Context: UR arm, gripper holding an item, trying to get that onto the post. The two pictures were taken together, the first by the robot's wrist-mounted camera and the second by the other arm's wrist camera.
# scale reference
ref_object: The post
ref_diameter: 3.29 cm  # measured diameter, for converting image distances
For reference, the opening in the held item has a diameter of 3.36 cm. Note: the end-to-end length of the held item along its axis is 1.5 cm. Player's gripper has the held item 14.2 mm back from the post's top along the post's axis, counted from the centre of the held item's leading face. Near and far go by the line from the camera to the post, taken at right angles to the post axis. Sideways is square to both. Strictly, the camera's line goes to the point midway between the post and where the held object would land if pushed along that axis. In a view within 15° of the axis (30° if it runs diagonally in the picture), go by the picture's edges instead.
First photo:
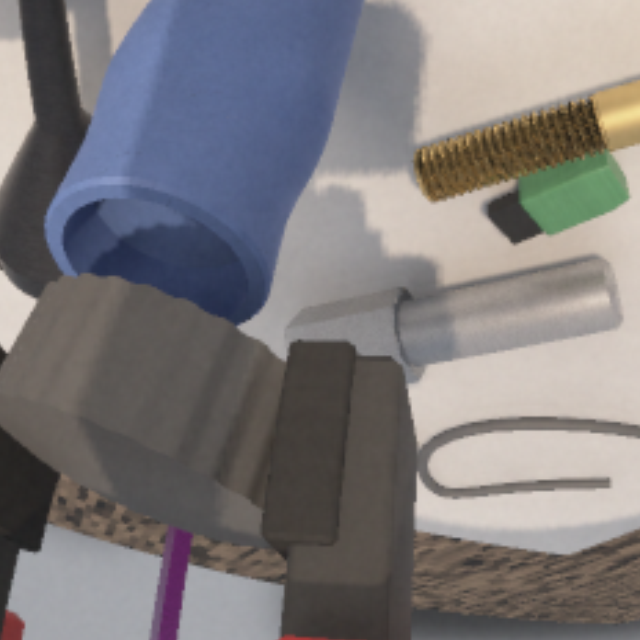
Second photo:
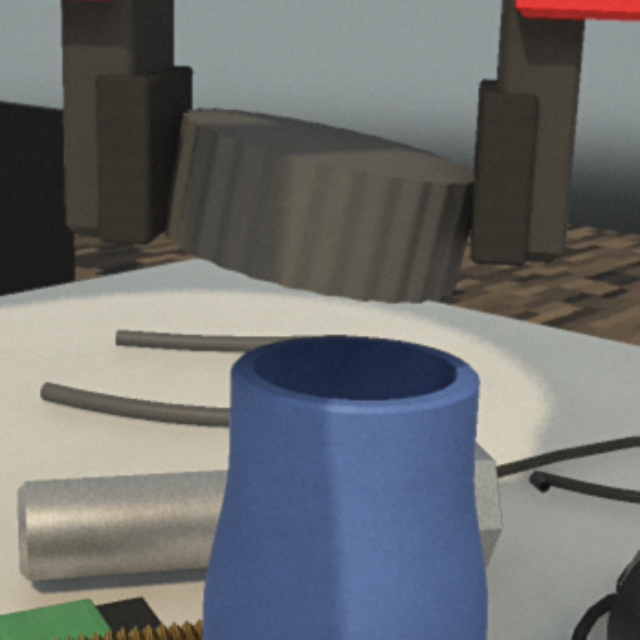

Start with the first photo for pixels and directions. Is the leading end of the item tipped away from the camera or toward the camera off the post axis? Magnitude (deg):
5.5° toward

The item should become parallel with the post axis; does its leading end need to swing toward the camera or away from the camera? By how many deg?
5.5° away

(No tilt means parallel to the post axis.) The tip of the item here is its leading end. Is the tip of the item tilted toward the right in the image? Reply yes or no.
yes

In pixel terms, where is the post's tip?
(152,268)

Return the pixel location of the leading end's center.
(178,373)

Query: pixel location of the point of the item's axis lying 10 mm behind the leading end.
(147,445)

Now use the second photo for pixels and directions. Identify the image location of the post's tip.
(355,368)

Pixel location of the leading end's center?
(310,255)

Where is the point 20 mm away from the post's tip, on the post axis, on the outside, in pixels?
(361,218)

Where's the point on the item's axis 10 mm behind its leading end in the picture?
(326,182)

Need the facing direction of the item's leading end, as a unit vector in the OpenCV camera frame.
[-0.21, 0.94, 0.28]

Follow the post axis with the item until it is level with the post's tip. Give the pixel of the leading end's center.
(307,359)

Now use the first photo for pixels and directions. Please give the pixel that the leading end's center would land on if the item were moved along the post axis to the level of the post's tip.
(203,281)

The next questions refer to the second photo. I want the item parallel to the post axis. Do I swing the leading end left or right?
Right
